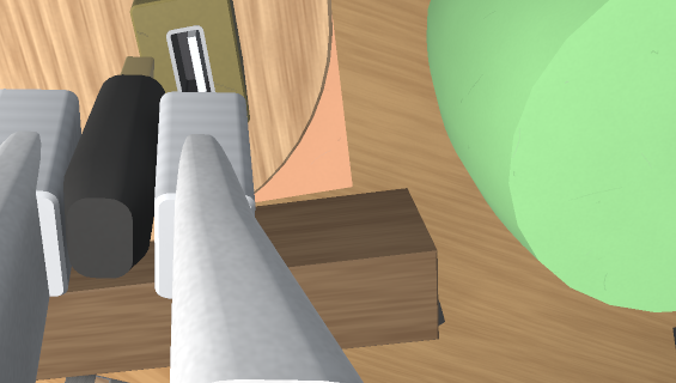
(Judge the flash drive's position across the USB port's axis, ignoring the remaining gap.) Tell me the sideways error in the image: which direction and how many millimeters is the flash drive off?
Left, 7.7 mm
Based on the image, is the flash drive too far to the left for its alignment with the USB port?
Yes
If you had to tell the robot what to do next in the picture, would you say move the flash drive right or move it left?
I'd say move it right.
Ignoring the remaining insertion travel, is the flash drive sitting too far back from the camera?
Yes.
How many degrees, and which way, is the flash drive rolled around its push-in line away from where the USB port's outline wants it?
12° clockwise.
